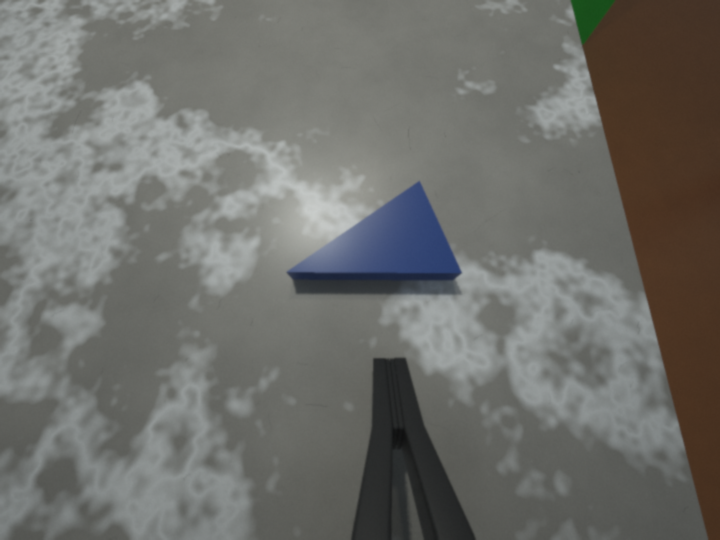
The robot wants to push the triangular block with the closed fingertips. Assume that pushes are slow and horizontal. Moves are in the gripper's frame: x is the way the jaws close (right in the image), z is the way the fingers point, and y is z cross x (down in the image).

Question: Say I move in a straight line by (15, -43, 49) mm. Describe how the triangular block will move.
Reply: It slides, and turns counterclockwise by about 20° (seen from above).

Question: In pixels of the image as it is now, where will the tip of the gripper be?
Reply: (412, 238)

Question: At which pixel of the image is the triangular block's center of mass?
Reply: (388, 244)

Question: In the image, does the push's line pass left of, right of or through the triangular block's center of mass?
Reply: Right of it
